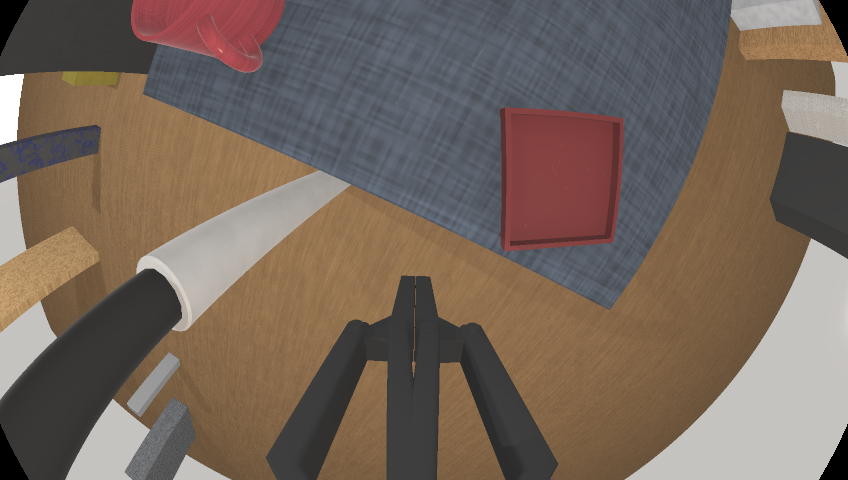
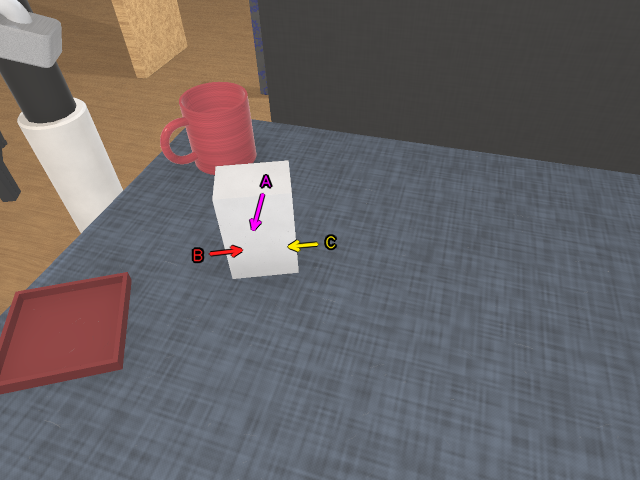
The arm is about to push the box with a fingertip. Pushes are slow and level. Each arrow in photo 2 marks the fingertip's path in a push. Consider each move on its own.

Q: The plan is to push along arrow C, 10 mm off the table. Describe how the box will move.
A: It slides along with almost no turn.

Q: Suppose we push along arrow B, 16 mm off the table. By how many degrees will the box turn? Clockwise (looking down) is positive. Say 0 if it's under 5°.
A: 0
